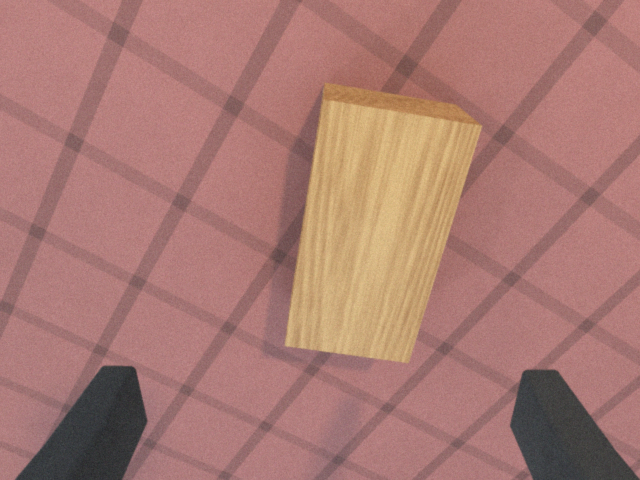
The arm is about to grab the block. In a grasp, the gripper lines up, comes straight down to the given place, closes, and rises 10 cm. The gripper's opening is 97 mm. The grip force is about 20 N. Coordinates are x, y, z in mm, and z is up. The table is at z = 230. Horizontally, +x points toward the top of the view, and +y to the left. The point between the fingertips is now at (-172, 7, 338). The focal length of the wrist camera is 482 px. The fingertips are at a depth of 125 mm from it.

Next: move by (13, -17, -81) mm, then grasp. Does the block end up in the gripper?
Yes.

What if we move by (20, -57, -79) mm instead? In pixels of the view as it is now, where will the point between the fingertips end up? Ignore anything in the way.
(475, 209)

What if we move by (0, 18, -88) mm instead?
(285, 244)
